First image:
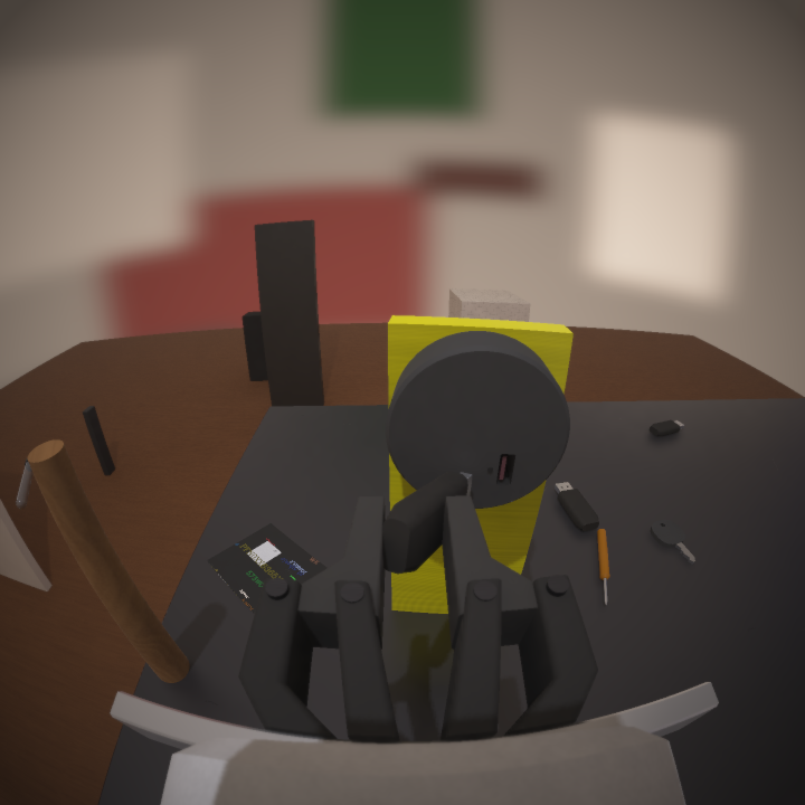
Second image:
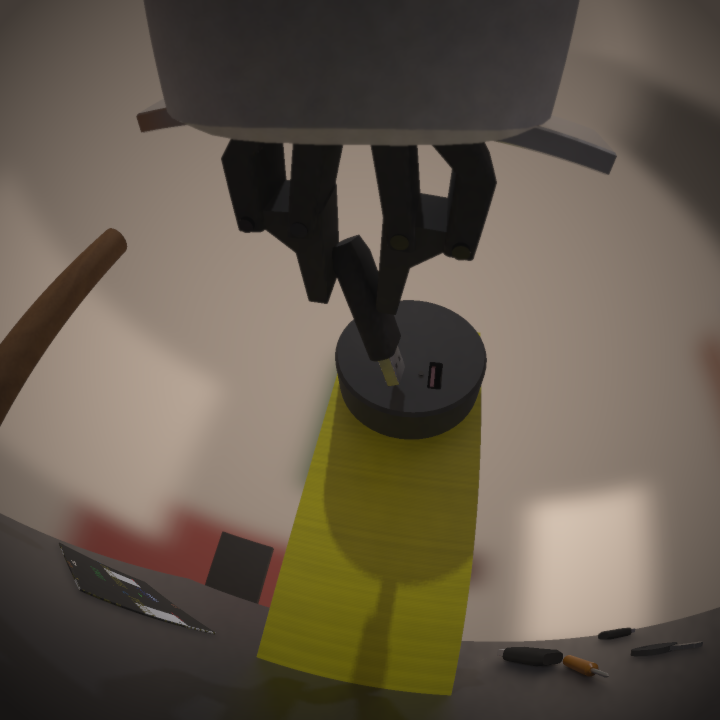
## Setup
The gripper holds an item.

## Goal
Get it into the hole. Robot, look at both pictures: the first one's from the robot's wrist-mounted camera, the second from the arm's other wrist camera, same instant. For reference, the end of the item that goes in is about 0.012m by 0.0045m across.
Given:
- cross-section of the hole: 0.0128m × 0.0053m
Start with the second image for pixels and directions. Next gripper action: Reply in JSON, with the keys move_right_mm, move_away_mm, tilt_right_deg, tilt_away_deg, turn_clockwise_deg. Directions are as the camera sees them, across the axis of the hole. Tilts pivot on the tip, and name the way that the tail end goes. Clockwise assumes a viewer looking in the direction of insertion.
{"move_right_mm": 14.1, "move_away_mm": 5.5, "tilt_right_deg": 21, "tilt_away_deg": -21, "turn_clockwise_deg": 0}
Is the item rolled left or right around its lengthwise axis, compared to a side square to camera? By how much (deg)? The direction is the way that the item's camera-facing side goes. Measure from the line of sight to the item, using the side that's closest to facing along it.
left, 21°
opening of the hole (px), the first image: (505, 469)
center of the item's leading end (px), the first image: (464, 489)
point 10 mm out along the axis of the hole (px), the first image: (509, 487)
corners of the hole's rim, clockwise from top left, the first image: (500, 453), (516, 454), (510, 485), (495, 484)
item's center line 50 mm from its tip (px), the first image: (396, 545)
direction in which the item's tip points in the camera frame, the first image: [0.45, -0.06, 0.89]
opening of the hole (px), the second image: (435, 375)
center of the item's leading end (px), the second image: (396, 376)
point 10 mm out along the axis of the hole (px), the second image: (437, 358)
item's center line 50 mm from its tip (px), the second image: (346, 244)
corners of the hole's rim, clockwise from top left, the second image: (429, 361), (443, 363), (441, 389), (426, 388)
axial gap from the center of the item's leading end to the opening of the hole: 4.4 mm
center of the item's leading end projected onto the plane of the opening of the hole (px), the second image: (396, 383)
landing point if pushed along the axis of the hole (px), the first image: (464, 482)
